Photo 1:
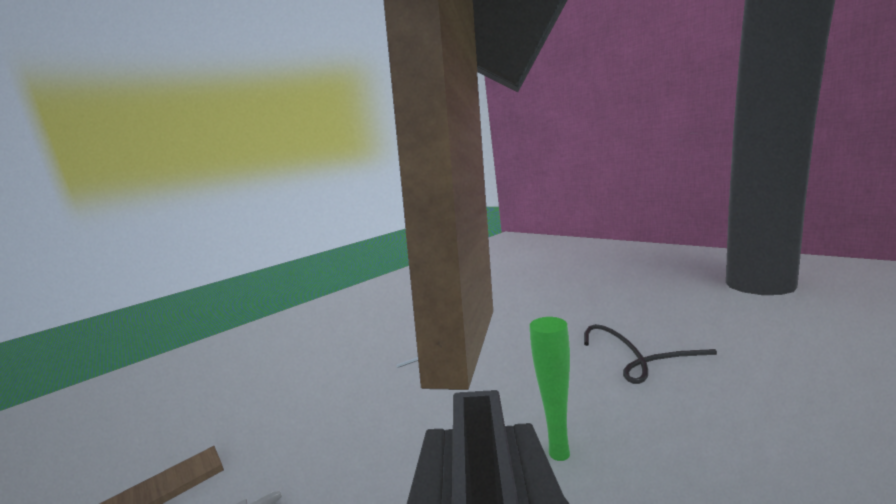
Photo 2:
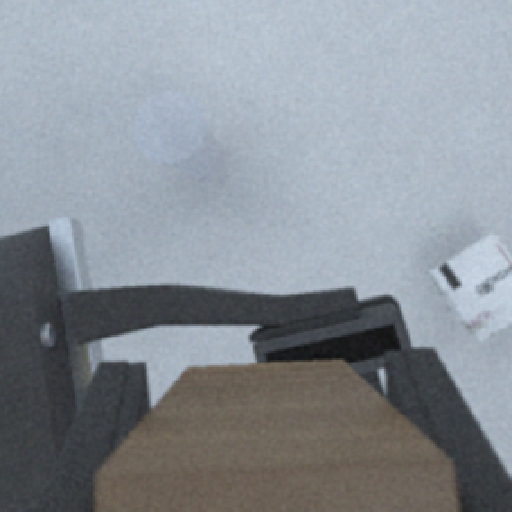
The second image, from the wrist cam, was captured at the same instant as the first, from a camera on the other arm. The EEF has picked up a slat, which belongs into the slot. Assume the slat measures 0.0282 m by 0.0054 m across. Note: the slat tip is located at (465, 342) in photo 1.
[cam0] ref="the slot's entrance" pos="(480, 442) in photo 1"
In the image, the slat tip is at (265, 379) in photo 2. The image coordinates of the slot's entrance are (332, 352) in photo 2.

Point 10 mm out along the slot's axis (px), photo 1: (476, 396)
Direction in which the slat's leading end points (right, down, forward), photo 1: [0.08, 0.99, 0.14]
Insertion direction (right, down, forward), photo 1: [0.09, 0.96, 0.26]
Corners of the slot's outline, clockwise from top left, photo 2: (264, 352), (394, 323), (402, 352), (271, 381)
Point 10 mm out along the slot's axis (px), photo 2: (331, 358)
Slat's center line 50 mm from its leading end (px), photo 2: (269, 436)
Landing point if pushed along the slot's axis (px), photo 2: (279, 359)
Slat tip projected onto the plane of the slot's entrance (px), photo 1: (478, 495)
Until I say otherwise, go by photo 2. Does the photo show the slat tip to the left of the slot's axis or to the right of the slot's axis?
Left
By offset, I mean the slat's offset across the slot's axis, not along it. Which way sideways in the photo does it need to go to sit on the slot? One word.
right
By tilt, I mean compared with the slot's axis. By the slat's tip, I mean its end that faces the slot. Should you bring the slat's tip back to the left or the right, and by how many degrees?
The right, 7°
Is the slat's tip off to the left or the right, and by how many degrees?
The left, 7°
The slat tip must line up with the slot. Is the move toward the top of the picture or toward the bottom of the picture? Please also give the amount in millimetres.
Up, 1.7 mm
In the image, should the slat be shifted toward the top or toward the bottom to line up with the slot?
Toward the top
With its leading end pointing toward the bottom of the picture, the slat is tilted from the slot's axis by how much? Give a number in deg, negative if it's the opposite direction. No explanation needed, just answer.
1
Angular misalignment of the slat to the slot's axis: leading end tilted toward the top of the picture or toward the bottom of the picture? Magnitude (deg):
Down, 1°
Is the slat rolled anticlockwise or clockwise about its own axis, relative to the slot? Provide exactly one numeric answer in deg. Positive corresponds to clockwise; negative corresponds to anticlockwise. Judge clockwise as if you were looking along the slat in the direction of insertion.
10
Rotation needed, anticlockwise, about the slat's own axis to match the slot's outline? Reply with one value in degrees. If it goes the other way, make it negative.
10
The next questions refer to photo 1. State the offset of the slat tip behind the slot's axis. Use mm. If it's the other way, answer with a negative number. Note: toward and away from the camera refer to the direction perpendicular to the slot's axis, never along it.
-11.6
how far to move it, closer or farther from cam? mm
farther, 11.6 mm
